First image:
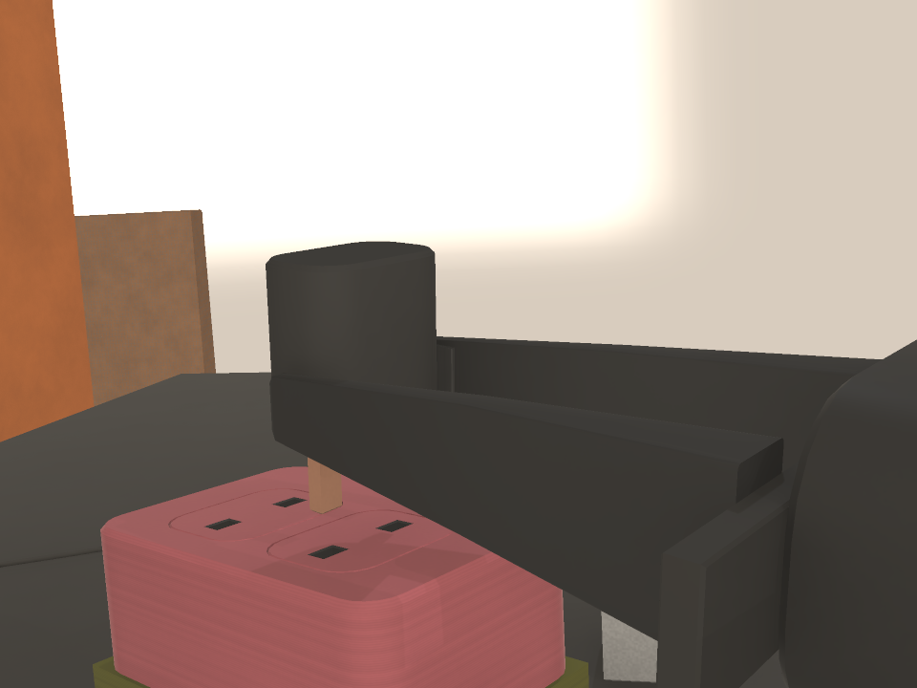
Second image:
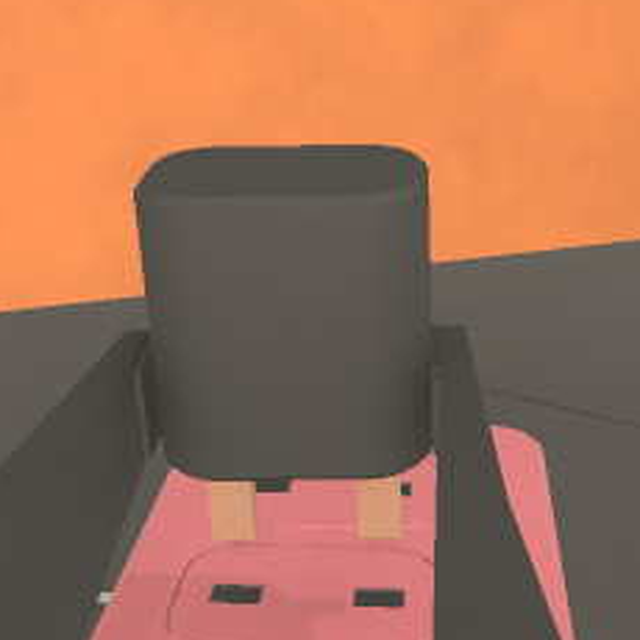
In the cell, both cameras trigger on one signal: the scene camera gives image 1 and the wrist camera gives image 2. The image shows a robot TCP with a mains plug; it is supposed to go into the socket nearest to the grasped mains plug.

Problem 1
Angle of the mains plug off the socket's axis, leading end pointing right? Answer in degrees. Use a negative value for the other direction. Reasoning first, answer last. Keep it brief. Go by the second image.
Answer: Leading end at [308, 534]
50 mm back along its center line: [287, 223]
If it were straight, that would be at [308, 213]
The difference has a component of 20.6 px left
At about 7.31 px/mm, that's 20.6 / 7.31 = 2.8 mm
Its rear end leans asin(2.8 / 50) = 3° that way, so its leading end points right
=> 3

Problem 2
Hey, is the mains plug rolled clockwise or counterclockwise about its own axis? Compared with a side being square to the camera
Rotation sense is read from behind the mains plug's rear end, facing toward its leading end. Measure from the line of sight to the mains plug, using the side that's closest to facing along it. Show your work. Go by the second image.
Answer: Across its leading end, its midline runs from [215, 536] to [402, 533]
Square to the camera, that would run from [214, 543] to [401, 526]
So it's rolled about 8° clockwise
=> Clockwise

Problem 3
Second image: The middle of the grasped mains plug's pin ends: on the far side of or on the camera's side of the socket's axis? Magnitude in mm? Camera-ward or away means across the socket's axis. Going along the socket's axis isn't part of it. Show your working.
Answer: The second image: leading end at [308, 534], socket at [308, 595]
The first image: leading end at [360, 495], socket at [362, 538]
Let g be the gap along the axis, d the offset away from the second image's camera, and s the offset to the right in the second image
s ≈ 0.1 mm
In the second image it looks 9.1 mm out along the axis: 0.87 g + 0.5 d = 9.1
In the first image it looks 0.2 mm across the axis (right is positive): -0.76 d + 0.65 s = 0.2
Solving: g = 10.6 mm, d = -0.2 mm
=> Camera's side, 0.2 mm

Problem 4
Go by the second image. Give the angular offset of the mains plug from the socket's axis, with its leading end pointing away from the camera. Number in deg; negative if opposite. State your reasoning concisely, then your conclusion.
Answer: If it were straight, the mains plug would be seen about 63° from end-on
It's seen about 57° from end-on
Its rear end leans 63 - 57 = 6° towards the camera, so its leading end points away from the camera
=> 6

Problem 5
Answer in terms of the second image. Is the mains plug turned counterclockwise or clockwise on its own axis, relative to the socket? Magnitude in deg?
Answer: 0°

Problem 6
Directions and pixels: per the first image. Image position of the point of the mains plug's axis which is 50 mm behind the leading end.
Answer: [353, 286]

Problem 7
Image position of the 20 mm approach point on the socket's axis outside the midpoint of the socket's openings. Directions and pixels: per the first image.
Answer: [356, 456]

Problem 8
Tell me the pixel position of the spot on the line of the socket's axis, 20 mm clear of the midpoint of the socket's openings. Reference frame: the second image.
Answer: [307, 478]

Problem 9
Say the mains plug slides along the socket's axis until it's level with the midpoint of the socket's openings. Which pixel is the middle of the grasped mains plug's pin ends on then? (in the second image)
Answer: [309, 596]

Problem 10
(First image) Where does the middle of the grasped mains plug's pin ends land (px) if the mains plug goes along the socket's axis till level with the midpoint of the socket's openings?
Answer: [363, 538]
